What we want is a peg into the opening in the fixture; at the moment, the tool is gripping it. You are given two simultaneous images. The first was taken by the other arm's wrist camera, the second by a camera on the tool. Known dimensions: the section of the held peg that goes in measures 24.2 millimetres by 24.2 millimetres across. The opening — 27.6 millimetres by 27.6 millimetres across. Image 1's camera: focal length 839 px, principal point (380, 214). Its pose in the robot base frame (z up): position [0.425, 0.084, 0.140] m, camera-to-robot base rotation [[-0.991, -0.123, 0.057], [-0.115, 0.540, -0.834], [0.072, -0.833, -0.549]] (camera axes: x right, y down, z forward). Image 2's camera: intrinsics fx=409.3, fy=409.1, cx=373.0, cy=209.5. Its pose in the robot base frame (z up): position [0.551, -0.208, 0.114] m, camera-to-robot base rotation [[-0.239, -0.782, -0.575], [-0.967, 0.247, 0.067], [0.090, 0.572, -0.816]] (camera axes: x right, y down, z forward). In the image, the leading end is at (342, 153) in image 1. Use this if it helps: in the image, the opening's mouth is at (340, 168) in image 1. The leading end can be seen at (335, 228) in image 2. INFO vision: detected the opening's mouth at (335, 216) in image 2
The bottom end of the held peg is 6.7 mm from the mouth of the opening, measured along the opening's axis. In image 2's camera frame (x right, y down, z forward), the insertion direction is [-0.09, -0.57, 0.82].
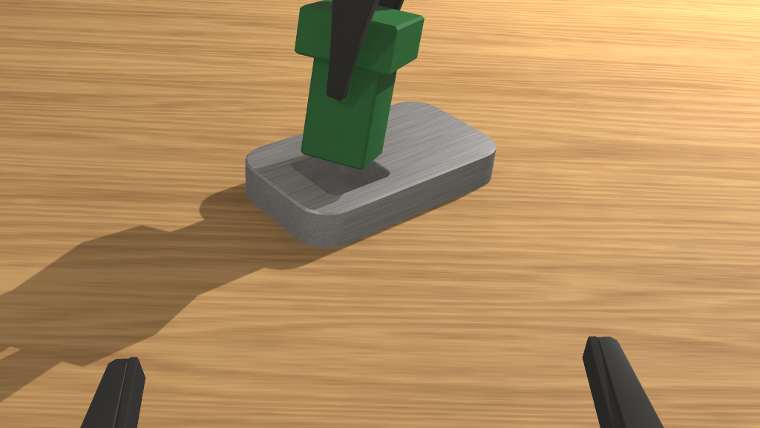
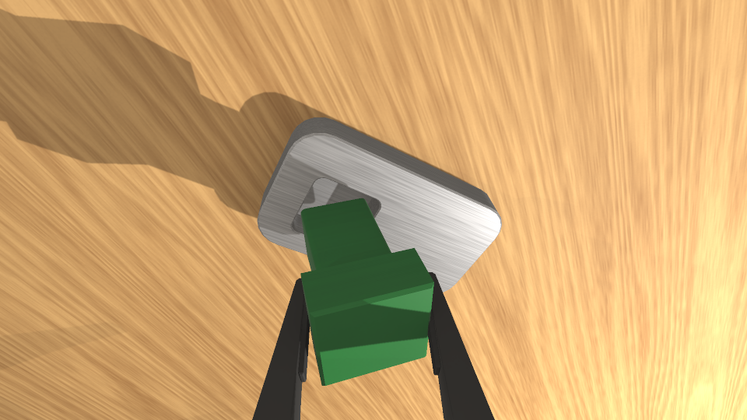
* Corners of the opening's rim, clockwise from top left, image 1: (287, 163), (346, 143), (392, 173), (333, 196)
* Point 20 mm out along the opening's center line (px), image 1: (342, 120)
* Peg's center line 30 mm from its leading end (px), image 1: (355, 73)
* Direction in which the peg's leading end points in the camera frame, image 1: [-0.17, 0.91, 0.38]
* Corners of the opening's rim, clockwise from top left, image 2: (318, 175), (383, 202), (350, 252), (289, 229)
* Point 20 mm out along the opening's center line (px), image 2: (336, 249)
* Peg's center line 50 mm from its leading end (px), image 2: (373, 333)
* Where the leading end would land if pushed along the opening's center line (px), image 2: (335, 217)
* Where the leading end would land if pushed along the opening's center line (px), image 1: (341, 169)

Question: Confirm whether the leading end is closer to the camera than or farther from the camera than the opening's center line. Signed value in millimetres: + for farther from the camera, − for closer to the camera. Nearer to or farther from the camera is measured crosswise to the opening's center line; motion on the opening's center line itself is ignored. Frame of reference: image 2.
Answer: 1

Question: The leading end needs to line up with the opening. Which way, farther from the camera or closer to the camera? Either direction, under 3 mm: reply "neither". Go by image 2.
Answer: neither

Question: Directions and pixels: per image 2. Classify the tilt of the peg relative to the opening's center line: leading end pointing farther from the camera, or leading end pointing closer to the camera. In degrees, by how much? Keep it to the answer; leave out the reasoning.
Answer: Closer, 1 degree

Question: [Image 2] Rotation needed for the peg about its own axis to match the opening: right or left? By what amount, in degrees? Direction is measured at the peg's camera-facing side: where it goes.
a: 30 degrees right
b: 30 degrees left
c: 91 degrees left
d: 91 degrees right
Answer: a

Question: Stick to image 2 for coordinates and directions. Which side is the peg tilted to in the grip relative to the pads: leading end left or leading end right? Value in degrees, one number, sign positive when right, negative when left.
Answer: -14

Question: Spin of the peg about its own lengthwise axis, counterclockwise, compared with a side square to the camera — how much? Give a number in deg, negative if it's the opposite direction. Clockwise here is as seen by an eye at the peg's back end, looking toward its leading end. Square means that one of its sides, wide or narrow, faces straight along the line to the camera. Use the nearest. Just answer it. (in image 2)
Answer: -11

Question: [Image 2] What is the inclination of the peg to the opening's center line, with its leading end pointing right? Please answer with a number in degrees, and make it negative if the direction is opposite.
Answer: -12

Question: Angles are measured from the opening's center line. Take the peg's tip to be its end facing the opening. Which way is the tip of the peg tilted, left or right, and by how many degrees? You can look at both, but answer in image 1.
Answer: Left, 6 degrees

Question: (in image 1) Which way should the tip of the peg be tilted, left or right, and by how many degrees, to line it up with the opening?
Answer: Right, 6 degrees
